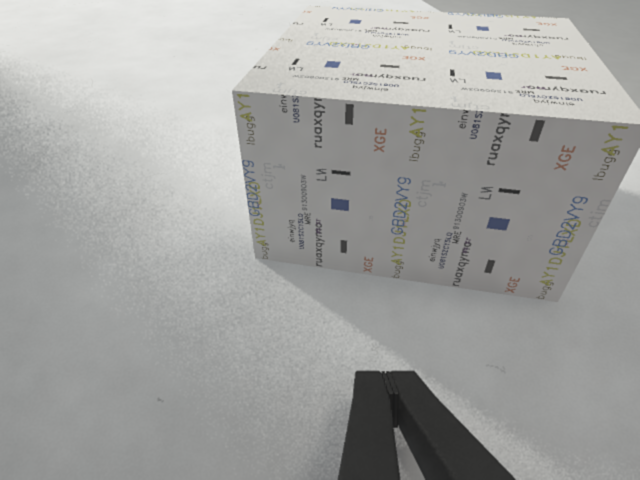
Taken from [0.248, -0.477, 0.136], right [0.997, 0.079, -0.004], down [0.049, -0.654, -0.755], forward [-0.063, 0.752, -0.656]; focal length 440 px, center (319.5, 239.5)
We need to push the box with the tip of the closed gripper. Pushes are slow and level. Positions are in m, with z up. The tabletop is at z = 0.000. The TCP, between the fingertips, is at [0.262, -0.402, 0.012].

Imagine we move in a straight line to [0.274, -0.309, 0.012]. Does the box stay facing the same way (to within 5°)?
Yes
